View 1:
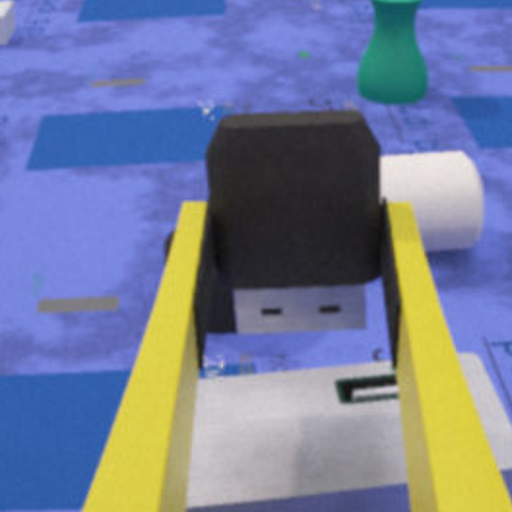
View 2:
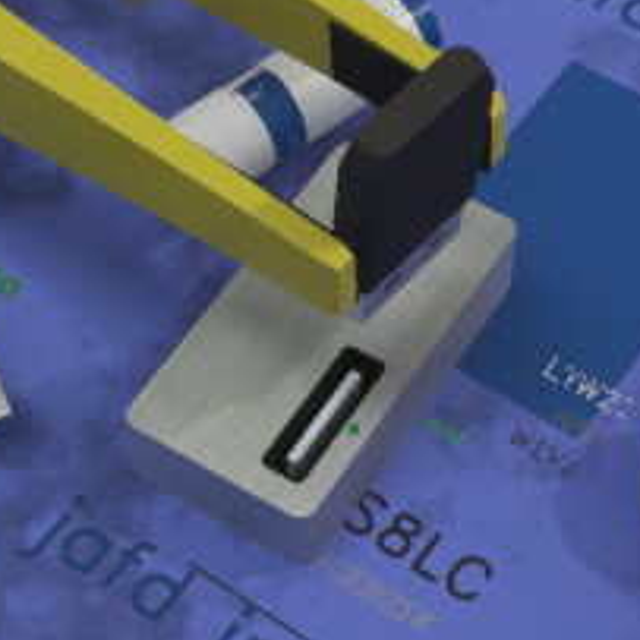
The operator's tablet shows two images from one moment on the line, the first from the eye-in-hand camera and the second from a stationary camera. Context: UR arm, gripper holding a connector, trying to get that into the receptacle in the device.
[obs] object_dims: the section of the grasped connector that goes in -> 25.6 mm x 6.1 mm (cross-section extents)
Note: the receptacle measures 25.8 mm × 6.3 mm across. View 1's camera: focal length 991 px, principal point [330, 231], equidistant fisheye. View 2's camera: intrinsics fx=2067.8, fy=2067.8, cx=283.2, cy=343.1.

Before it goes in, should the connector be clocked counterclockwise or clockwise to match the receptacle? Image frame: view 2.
counterclockwise
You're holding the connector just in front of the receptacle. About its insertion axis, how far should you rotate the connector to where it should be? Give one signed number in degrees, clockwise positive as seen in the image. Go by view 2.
-8°
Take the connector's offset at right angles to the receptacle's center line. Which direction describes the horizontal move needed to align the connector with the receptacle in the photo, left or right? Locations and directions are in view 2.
Left
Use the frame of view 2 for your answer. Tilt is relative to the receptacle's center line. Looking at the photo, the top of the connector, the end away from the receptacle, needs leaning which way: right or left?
left
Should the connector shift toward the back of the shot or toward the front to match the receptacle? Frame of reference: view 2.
Toward the front
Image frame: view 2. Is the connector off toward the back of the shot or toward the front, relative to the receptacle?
Toward the back
